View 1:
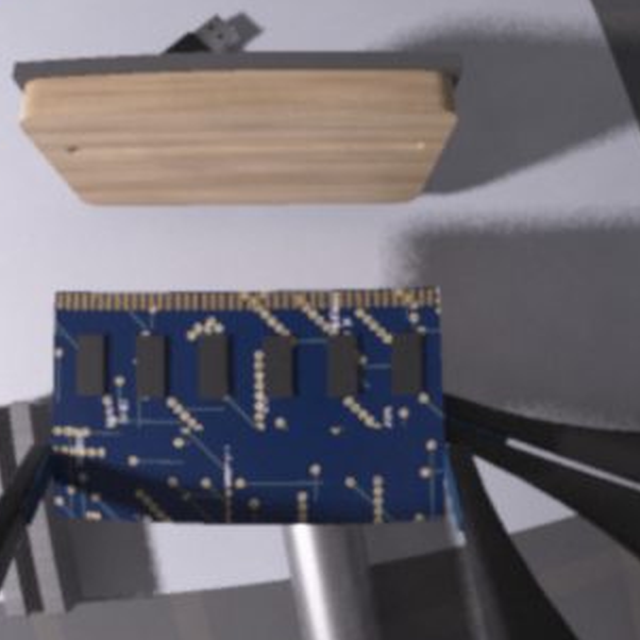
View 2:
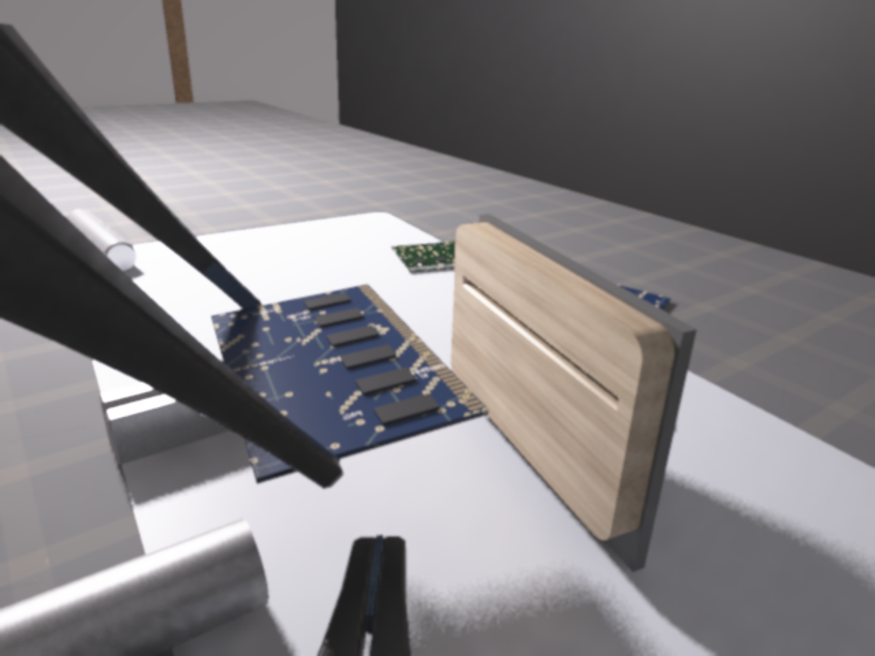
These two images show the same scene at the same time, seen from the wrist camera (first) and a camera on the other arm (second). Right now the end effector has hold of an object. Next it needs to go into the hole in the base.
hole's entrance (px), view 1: (241, 147)
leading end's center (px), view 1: (241, 291)
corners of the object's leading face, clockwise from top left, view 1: (63, 291), (429, 287), (428, 288), (65, 292)
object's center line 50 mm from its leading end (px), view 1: (244, 516)
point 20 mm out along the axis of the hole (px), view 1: (240, 225)
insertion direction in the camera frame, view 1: [-0.02, -0.95, 0.31]
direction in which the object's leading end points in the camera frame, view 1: [-0.02, -0.97, 0.24]
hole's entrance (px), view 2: (525, 330)
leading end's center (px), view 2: (416, 335)
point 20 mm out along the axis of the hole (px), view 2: (468, 340)
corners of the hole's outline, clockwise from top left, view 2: (465, 278), (614, 396), (612, 405), (464, 285)
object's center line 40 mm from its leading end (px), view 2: (275, 369)
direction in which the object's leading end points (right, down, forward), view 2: [0.91, -0.21, 0.35]
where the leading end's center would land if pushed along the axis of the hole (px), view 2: (528, 316)
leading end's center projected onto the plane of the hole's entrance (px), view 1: (243, 138)
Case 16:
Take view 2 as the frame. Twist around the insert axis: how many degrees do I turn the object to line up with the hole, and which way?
1.7°, clockwise
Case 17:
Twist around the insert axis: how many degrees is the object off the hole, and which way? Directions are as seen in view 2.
1.7°, counterclockwise
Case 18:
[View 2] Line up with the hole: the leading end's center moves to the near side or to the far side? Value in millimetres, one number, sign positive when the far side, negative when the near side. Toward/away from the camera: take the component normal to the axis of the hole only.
3.3
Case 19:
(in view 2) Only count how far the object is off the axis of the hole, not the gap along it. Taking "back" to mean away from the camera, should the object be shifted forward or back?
back
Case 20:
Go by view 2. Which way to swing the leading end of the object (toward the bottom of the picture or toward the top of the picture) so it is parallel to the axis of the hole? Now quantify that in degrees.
down, 3.6°
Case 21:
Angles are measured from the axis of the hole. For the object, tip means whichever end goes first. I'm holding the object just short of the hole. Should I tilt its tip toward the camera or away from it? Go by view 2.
Away from the camera.
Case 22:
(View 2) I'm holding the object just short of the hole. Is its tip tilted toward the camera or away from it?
Toward the camera.
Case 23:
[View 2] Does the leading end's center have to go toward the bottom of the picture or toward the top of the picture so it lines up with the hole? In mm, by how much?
down, 4.1 mm
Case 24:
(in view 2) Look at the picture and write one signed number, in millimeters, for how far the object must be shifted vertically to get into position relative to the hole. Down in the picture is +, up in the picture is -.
+4.1 mm
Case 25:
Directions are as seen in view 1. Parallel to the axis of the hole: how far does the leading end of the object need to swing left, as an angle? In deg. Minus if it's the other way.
-0.4
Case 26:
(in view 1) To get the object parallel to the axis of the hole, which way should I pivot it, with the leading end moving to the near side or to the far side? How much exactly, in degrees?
far side, 4.1°
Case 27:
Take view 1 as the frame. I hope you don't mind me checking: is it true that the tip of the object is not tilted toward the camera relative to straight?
No
